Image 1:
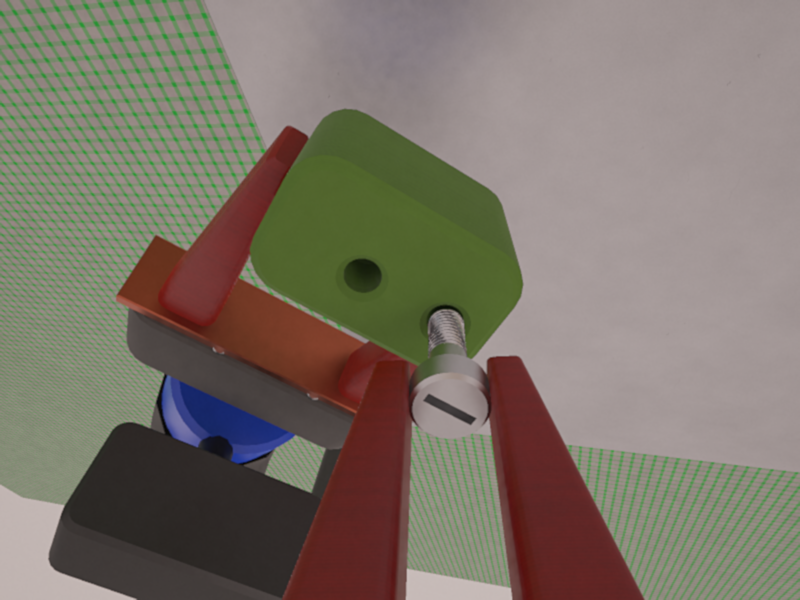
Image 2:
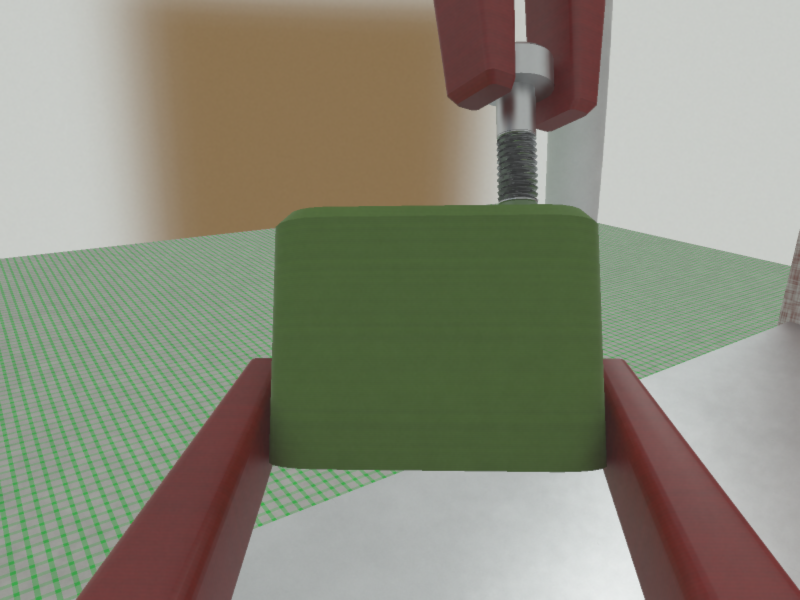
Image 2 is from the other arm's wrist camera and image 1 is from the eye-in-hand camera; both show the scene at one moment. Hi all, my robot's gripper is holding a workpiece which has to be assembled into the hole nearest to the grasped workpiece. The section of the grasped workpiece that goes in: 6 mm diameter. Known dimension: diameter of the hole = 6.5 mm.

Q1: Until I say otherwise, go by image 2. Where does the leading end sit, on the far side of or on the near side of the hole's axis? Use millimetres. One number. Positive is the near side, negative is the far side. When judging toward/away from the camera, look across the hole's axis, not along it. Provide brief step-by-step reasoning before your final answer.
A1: Image 2: leading end at [518, 205], hole at [526, 221]
Image 1: leading end at [446, 323], hole at [445, 324]
Let g be the gap along the axis, d the offset away from image 2's camera, and s the offset to the right in image 2
s ≈ -1.2 mm
In image 2 it looks 2.4 mm out along the axis: 0.97 g - 0.24 d = 2.4
In image 1 it looks 0.1 mm across the axis (right is positive): 0.69 d + 0.73 s = 0.1
Solving: g = 2.8 mm, d = 1.4 mm
Answer: -1.4
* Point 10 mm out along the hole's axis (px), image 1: [446, 357]
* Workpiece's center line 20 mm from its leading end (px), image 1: [449, 397]
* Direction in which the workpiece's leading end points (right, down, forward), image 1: [0.04, -0.48, 0.87]
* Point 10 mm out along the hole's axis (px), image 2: [525, 154]
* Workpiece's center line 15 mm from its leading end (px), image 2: [515, 107]
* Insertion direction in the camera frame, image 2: [0.00, 0.99, -0.12]
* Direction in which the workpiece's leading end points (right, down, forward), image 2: [0.00, 0.99, -0.13]
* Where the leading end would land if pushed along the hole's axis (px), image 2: [518, 224]
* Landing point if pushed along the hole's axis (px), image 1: [445, 315]
